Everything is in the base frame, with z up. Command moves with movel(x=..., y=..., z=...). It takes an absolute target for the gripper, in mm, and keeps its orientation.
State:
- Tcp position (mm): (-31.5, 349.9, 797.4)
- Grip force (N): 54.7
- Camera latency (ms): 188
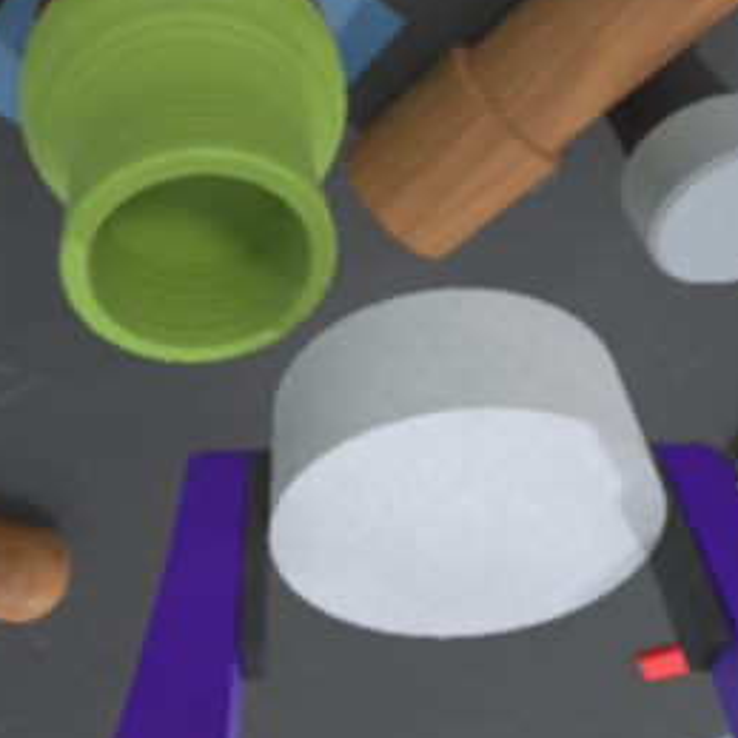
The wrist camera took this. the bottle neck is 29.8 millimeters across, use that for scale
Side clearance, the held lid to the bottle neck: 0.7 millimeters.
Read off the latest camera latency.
188 ms
